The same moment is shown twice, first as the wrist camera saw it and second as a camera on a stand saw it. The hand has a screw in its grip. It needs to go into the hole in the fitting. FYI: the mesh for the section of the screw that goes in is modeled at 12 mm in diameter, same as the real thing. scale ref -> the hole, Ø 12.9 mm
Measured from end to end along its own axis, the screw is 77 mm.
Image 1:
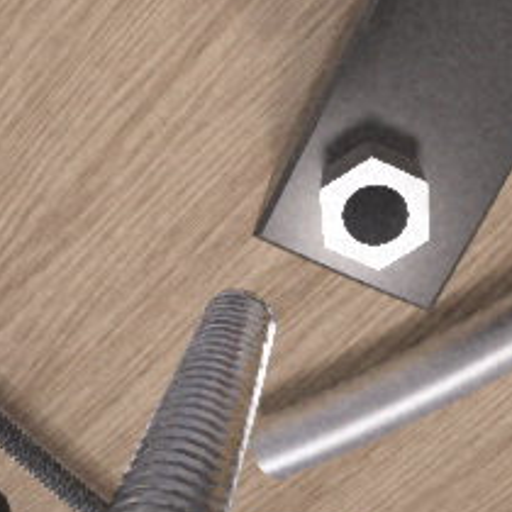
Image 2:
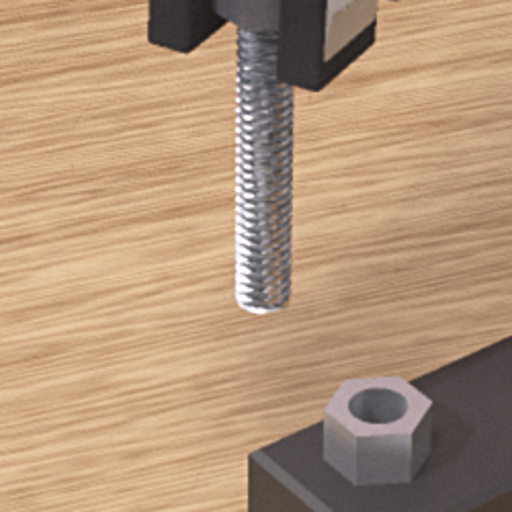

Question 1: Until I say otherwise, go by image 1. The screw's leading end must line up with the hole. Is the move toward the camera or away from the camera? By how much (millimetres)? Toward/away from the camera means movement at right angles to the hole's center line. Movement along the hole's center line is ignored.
11.1 mm toward
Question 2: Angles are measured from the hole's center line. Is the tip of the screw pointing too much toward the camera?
No
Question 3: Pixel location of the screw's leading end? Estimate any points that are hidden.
[239, 319]
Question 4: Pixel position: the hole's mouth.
[375, 215]
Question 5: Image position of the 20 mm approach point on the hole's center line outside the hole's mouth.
[380, 258]
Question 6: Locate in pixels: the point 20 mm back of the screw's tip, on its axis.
[217, 381]
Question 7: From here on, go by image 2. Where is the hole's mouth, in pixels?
[378, 405]
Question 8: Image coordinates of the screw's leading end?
[263, 300]
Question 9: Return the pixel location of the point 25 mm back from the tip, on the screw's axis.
[264, 197]
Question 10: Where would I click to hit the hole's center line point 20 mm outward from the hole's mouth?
[380, 329]
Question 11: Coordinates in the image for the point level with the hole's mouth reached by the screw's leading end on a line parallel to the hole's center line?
[263, 398]
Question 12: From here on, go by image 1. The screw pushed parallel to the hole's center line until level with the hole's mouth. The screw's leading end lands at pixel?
[257, 256]
